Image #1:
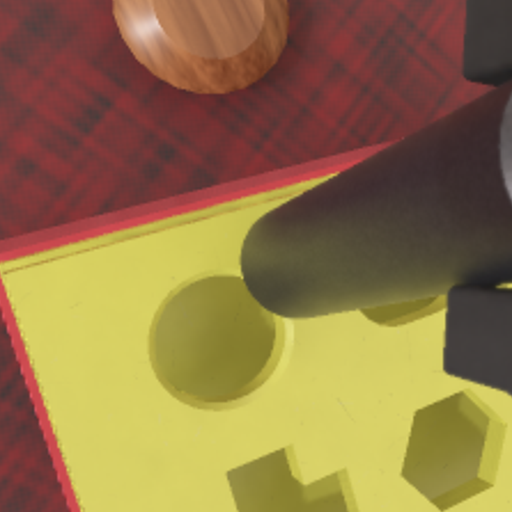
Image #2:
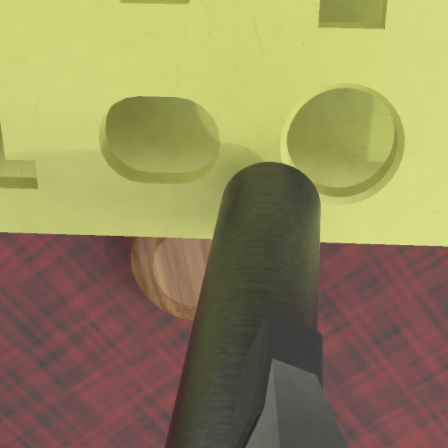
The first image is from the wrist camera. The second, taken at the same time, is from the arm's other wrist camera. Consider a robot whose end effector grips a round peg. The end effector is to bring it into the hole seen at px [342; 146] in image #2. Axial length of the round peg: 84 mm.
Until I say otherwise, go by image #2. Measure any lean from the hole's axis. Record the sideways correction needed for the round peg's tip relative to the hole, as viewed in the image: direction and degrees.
Left, 4°
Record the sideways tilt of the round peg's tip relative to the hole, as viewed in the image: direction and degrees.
Right, 4°
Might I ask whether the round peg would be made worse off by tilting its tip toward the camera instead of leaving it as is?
Yes
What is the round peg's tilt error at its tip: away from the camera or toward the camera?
The tip is off by 8° toward the camera.
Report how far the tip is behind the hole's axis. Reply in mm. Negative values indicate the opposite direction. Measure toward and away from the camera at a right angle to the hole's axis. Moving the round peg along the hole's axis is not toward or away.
+7.9
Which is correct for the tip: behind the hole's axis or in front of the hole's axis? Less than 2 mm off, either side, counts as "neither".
Behind
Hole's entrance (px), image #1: (224, 339)
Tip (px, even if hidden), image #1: (295, 262)
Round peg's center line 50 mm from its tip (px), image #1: (428, 216)
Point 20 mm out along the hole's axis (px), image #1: (258, 355)
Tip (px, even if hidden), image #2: (271, 203)
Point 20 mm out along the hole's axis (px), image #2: (349, 180)
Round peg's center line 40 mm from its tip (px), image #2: (255, 330)
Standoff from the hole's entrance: 6.3 mm
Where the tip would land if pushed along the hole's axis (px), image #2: (271, 192)
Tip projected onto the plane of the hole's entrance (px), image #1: (283, 261)
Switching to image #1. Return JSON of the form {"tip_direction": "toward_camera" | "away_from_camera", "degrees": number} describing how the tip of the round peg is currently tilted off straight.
{"tip_direction": "away_from_camera", "degrees": 3}
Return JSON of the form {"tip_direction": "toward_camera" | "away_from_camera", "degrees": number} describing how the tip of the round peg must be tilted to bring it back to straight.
{"tip_direction": "toward_camera", "degrees": 3}
